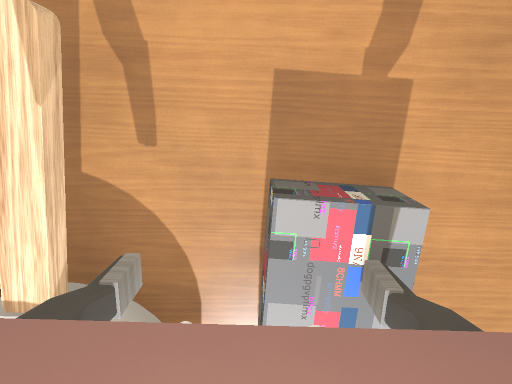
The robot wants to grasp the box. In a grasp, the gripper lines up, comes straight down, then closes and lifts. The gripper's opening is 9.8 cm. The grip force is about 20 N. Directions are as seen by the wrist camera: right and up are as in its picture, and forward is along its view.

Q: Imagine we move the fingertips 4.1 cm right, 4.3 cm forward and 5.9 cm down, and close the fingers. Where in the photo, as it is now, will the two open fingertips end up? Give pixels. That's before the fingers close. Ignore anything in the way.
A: (238, 353) and (407, 358)

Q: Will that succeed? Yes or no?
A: No

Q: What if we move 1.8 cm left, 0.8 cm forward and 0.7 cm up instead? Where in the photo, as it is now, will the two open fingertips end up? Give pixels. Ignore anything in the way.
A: (109, 249) and (317, 255)
